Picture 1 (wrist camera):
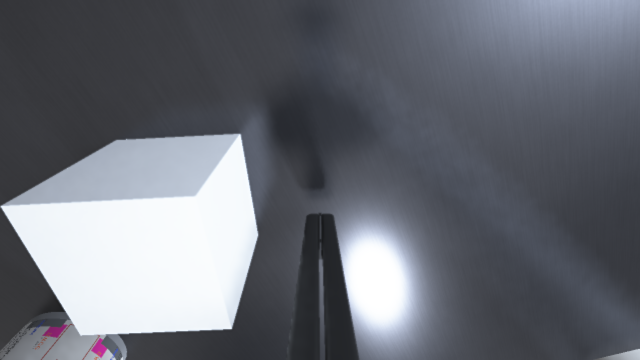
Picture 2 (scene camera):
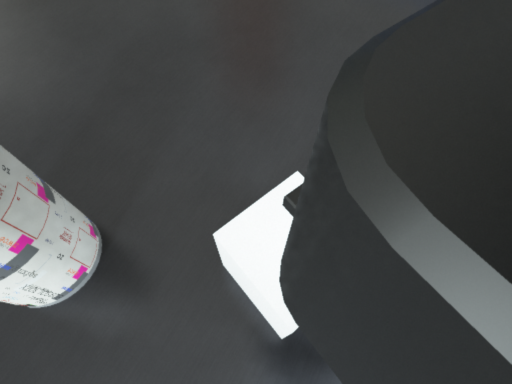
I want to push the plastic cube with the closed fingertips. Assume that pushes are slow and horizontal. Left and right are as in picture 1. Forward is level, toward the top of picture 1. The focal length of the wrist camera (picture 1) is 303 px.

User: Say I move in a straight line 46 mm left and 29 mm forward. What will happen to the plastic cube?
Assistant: It slides, and turns counterclockwise by about 25° (seen from above).

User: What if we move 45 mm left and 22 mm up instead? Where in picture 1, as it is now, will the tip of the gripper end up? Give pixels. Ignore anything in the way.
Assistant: [217, 246]

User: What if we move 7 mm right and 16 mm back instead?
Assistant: [334, 243]

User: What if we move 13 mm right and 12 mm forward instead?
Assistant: [346, 196]

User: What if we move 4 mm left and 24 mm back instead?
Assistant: [313, 255]

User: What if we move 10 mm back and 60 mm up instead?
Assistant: [321, 341]

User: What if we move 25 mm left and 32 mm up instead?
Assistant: [259, 261]
